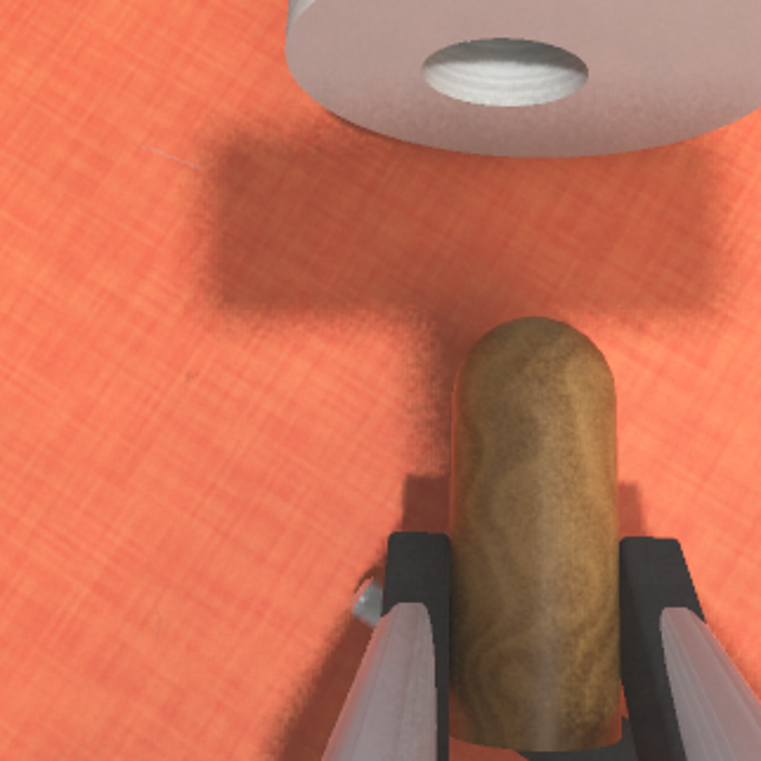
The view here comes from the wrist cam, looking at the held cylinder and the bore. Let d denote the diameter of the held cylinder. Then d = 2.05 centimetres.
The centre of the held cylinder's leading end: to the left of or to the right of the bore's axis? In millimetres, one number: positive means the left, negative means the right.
-5
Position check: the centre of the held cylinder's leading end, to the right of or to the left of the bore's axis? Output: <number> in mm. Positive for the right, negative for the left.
5
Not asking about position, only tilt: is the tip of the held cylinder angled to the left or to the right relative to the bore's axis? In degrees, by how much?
1.3° left
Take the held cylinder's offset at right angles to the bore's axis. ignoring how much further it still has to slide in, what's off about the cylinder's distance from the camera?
it's too far
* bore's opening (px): (504, 74)
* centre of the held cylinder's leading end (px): (534, 319)
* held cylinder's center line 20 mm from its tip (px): (533, 478)
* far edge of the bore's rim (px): (505, 105)
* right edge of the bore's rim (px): (588, 76)
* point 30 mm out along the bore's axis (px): (496, 301)
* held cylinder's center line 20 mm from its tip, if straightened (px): (530, 478)
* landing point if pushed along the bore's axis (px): (540, 86)
